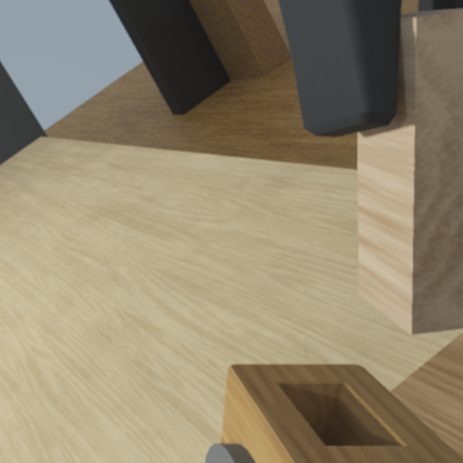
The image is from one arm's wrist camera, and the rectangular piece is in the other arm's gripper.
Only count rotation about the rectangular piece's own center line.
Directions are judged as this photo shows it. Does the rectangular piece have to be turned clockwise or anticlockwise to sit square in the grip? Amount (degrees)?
anticlockwise, 3°

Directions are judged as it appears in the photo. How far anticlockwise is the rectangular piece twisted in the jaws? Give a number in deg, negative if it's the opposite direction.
-3

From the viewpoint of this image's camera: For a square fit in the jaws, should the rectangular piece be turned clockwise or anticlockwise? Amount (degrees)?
anticlockwise, 3°
